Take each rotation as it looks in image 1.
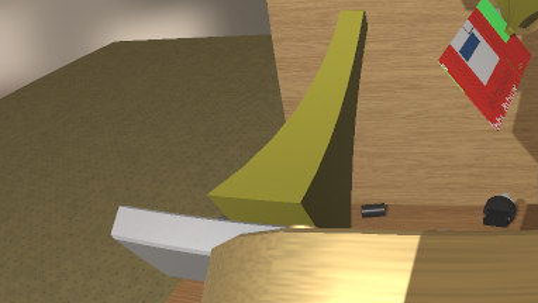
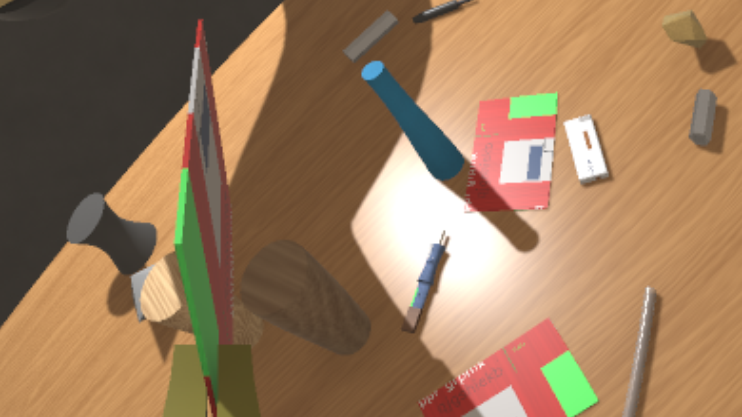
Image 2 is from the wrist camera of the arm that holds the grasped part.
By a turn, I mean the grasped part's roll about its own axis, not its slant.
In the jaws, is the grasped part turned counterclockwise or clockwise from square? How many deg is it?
clockwise, 8 degrees

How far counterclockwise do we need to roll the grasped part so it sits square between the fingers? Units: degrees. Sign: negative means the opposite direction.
8

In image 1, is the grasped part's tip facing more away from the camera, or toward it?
toward

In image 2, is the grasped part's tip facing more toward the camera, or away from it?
away
